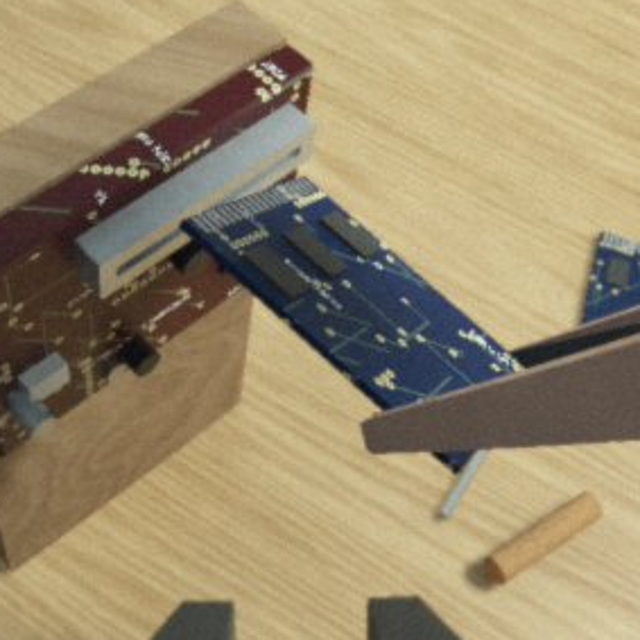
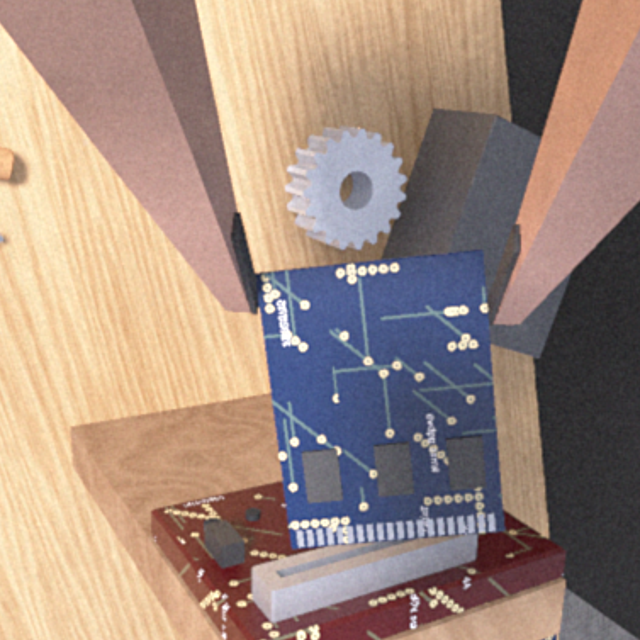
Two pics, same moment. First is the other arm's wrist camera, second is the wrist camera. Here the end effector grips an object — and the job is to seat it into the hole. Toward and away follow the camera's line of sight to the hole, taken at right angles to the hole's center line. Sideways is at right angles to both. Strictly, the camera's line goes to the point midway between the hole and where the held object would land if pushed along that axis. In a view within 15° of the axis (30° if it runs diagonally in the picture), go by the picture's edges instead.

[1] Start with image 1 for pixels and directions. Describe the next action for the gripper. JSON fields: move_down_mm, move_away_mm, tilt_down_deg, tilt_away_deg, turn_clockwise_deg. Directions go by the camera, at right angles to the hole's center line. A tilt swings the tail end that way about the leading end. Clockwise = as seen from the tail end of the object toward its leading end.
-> {"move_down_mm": 5.2, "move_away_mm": 8.5, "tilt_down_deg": 0, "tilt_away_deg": -10, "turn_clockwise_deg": -33}
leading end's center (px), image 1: [246, 198]
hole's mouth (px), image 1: [212, 208]
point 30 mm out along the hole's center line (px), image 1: [332, 317]
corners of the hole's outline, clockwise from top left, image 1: [116, 268], [301, 145], [299, 154], [116, 277]
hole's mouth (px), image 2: [370, 548]
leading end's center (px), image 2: [397, 538]
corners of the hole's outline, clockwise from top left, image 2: [275, 571], [449, 522], [456, 527], [280, 577]
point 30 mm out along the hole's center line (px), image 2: [377, 416]
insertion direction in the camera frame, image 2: [-0.04, 0.96, 0.29]
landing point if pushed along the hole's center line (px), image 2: [395, 571]
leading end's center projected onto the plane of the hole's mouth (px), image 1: [216, 171]
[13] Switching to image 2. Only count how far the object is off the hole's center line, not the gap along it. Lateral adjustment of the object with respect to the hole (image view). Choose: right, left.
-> Left
